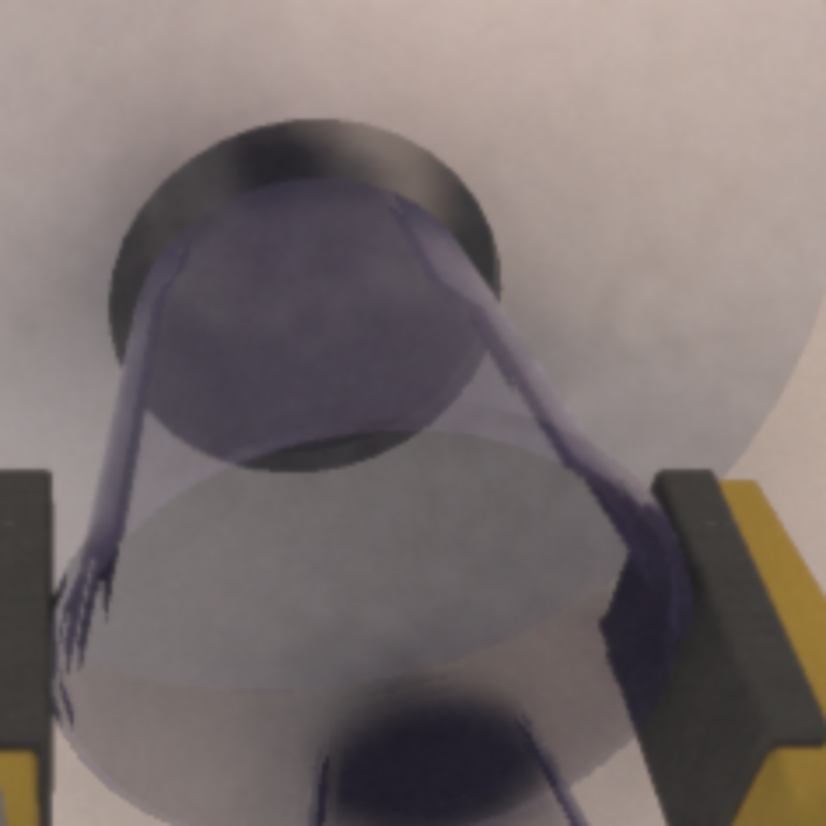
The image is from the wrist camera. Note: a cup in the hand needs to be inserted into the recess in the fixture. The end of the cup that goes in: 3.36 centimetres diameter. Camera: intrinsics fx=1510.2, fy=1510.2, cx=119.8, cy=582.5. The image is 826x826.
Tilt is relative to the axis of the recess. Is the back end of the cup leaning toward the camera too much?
No
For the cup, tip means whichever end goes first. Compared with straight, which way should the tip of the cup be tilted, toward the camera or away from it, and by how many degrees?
Away from the camera, 8°
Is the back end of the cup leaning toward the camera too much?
No
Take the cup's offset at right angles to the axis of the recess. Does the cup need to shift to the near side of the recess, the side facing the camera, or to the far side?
near
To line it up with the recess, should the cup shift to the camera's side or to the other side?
the camera's side
